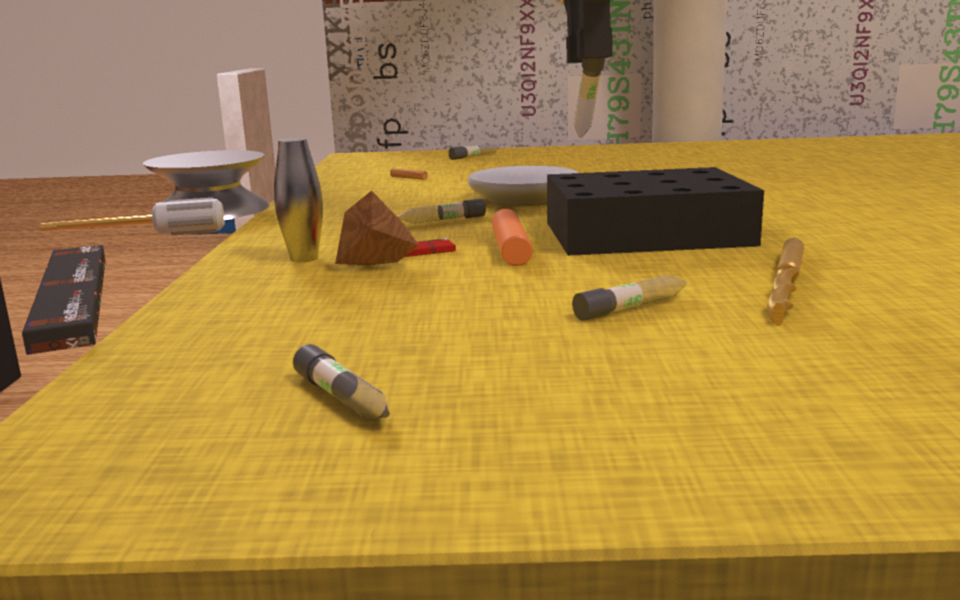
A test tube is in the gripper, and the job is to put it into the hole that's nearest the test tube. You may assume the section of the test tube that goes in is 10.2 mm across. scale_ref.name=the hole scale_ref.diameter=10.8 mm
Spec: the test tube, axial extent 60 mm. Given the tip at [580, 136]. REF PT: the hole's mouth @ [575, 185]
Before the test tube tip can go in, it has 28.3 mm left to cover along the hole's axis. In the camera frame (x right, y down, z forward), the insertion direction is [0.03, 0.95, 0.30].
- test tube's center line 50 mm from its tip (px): [593, 62]
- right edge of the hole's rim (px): [584, 185]
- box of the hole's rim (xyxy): [566, 184, 584, 187]
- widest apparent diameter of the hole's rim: 18 px
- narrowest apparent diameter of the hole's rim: 3 px
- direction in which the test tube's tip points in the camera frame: [-0.05, 0.65, 0.76]
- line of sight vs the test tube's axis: 52 degrees
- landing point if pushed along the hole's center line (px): [580, 185]
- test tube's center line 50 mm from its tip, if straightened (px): [580, 46]
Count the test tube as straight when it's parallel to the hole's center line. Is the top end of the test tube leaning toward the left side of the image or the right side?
Right side
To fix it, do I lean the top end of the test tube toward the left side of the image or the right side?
Left side
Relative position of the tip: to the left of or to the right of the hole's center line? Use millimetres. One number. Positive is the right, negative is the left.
2.7
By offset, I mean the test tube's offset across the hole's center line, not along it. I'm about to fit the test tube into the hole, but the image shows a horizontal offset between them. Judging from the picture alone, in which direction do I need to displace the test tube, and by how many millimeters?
Left, 2.7 mm.
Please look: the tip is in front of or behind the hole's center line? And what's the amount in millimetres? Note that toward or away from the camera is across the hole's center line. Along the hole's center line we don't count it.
Can't tell exactly from this view: probably between 4.0 mm in front and 10.0 mm behind. A closer look or another angle would help.
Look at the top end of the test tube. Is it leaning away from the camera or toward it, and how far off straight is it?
Toward the camera, 31 degrees
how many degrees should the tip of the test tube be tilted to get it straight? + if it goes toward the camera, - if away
+31°
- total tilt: 32 degrees
